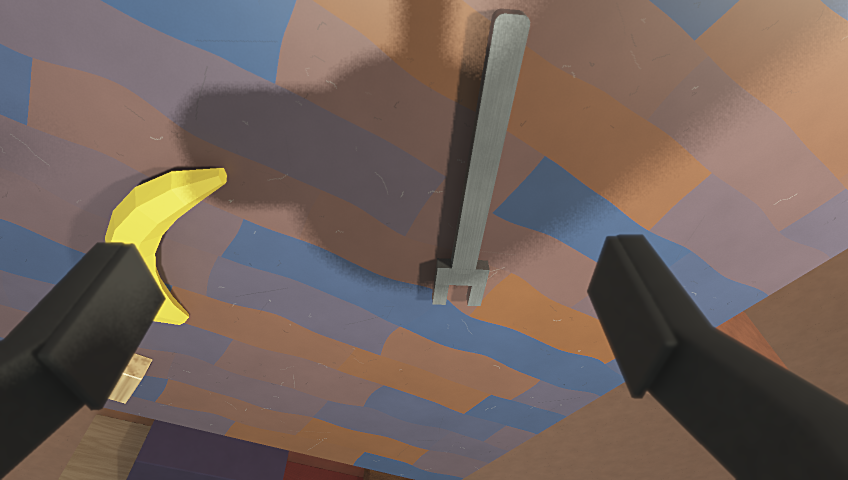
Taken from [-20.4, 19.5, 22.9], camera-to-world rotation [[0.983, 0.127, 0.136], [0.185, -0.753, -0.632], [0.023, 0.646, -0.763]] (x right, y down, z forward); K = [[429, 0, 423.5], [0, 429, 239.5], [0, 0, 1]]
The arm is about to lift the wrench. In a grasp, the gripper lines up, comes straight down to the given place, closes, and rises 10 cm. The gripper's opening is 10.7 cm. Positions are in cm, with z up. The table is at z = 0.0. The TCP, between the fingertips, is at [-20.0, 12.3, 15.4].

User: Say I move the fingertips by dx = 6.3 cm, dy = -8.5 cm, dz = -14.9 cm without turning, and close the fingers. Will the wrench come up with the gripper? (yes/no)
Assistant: yes

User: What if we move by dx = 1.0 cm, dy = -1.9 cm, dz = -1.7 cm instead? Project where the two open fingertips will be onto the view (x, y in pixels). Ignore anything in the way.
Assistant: [228, 280] and [580, 274]

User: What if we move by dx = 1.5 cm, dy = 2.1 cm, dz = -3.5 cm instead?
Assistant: [252, 136] and [636, 132]
